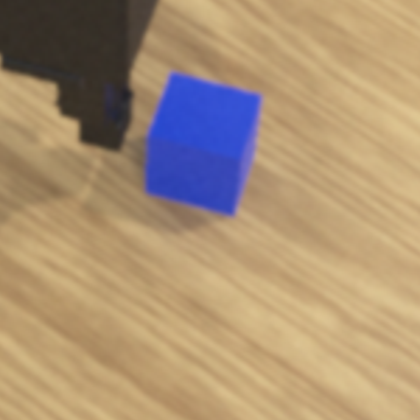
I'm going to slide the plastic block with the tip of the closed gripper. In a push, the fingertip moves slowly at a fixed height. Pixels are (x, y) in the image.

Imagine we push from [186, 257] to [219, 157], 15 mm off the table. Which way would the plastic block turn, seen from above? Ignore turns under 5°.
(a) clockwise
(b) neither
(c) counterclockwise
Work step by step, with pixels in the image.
In the image, it goes mostly up.
The center of mass is at [202, 144]. Projected to the push's height, it's at [202, 151].
The push's line passes right of the center of mass.
Pushing up, right of the center of mass, turns it counterclockwise.
Answer: c
